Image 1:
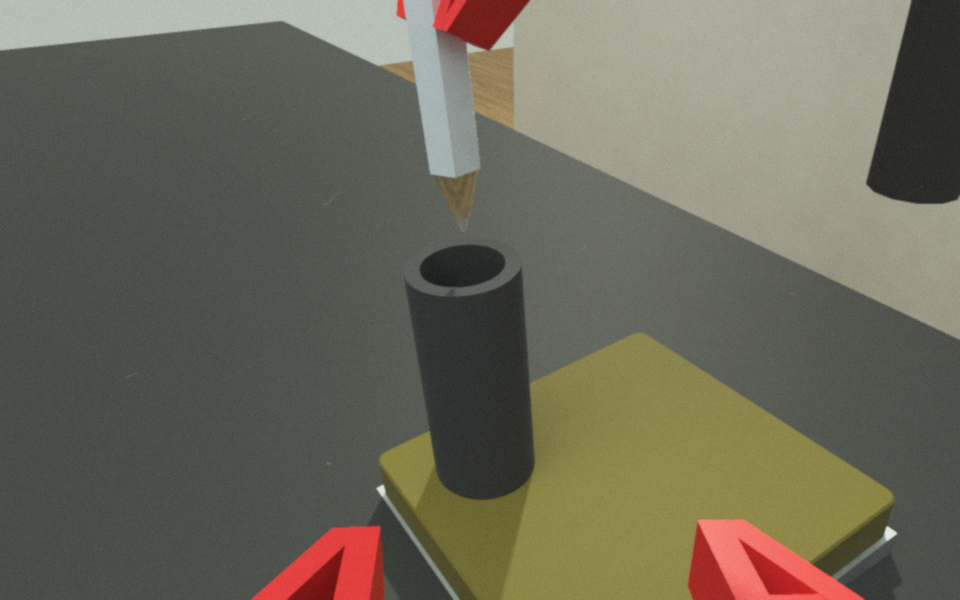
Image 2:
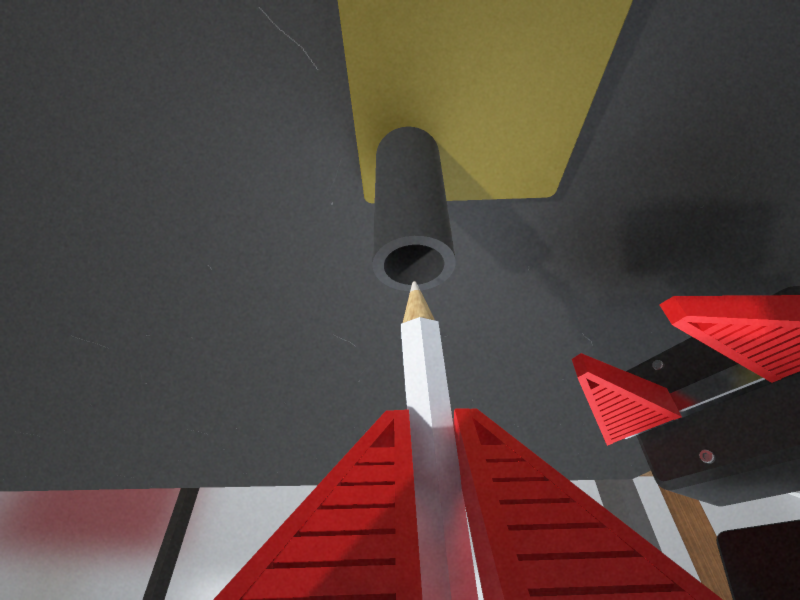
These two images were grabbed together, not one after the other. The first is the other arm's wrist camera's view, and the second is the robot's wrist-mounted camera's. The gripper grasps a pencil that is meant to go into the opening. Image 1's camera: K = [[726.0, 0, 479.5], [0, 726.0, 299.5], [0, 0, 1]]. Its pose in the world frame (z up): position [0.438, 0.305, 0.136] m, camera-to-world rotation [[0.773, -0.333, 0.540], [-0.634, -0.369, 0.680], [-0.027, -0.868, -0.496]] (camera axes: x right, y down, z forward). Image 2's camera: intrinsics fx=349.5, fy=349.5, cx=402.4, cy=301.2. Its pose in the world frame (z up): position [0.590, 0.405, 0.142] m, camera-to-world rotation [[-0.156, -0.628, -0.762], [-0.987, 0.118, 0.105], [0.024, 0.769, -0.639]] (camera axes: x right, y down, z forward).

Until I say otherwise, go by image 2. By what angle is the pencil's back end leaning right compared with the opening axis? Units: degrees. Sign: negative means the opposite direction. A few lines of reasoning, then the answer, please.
Leading end at [414, 282]
50 mm back along its center line: [436, 483]
If it were straight, that would be at [425, 482]
The difference has a component of 10.7 px right
At about 5.06 px/mm, that's 10.7 / 5.06 = 2.1 mm
Its back end leans asin(2.1 / 50) = 2° that way, so its leading end points left
Answer: +2

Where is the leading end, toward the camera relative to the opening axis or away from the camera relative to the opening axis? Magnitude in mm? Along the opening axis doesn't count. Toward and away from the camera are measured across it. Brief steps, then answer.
Image 2: leading end at [414, 282], opening at [414, 266]
Image 1: leading end at [463, 230], opening at [462, 265]
Let g be the gap along the axis, d the offset away from image 2's camera, and s the offset to the right in image 2
s ≈ -0.2 mm
In image 2 it looks 4.6 mm out along the axis: 0.75 g + 0.66 d = 4.6
In image 1 it looks 6.8 mm out along the axis: 0.88 g - 0.24 d - 0.42 s = 6.8
Solving: g = 7.3 mm, d = -1.3 mm
Answer: Toward, 1.3 mm

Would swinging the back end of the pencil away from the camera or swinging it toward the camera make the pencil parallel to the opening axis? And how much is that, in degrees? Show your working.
If it were straight, the pencil would be seen about 51° from end-on
It's seen about 54° from end-on
Its back end leans 54 - 51 = 3° away from the camera, so its leading end points toward the camera
Answer: Toward, 3°
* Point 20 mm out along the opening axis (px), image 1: [451, 173]
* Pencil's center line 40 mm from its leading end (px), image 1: [436, 26]
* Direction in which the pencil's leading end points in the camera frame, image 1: [0.10, 0.81, 0.58]
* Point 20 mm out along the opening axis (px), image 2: [417, 324]
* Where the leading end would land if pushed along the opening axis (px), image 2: [413, 263]
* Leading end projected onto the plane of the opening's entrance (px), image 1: [467, 262]

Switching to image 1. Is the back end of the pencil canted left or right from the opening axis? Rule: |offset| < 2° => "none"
none

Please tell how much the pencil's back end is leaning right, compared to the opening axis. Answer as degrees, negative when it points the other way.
-1
